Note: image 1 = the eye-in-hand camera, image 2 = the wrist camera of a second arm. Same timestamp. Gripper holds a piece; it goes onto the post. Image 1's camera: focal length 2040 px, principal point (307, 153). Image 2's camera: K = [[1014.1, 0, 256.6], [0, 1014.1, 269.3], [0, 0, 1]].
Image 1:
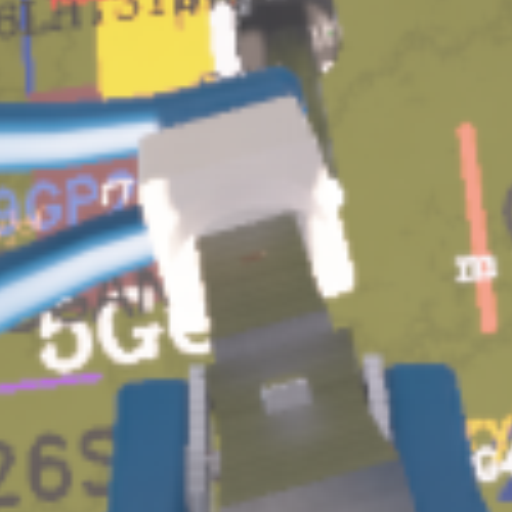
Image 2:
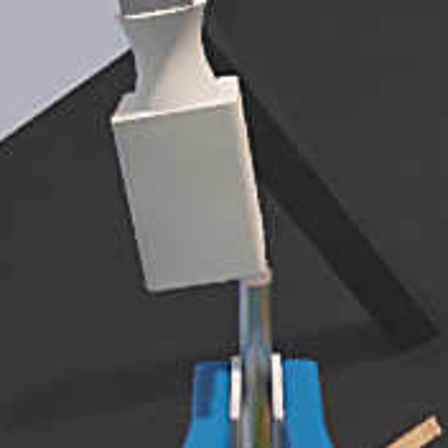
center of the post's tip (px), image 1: (310, 199)
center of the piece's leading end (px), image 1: (234, 183)
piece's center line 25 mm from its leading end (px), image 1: (248, 241)
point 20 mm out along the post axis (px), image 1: (320, 273)
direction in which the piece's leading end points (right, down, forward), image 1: [-0.09, -0.21, 0.97]
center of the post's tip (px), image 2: (254, 275)
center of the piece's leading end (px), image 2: (208, 260)
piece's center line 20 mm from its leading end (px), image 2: (182, 122)
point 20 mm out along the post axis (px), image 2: (252, 147)
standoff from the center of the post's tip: 6.0 mm
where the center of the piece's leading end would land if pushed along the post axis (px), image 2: (209, 298)
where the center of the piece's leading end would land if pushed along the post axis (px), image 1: (233, 163)

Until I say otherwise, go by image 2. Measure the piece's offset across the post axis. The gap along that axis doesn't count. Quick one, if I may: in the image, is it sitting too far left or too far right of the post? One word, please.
left

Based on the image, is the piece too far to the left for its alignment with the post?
Yes

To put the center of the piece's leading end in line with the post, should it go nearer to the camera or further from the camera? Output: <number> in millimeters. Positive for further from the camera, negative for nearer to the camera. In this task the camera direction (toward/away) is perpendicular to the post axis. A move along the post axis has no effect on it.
+7.3

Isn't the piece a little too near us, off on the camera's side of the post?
Yes

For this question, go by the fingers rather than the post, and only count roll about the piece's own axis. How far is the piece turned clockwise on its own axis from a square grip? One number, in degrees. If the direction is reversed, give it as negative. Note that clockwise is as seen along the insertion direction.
-11

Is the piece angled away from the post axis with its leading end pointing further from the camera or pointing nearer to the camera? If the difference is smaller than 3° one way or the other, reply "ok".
nearer
